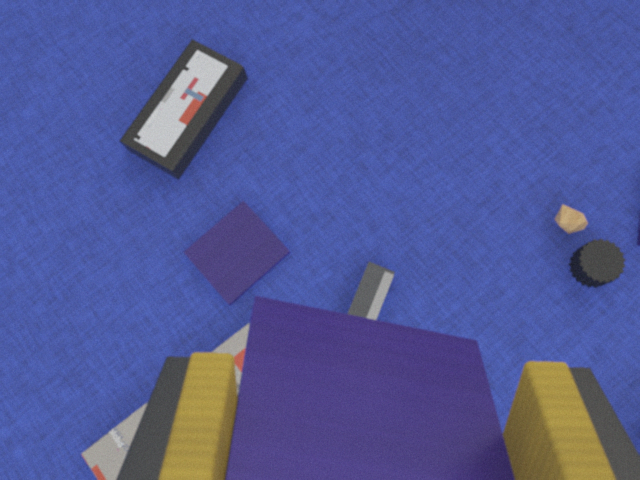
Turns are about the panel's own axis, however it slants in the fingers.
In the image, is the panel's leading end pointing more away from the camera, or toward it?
Away

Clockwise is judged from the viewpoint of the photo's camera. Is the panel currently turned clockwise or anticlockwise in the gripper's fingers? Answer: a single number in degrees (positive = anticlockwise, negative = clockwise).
-13

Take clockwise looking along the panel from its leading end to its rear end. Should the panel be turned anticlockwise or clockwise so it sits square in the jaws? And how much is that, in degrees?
13° clockwise

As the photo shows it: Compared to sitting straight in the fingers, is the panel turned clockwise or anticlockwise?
Clockwise

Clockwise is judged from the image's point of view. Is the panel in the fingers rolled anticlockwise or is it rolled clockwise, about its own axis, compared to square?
Clockwise
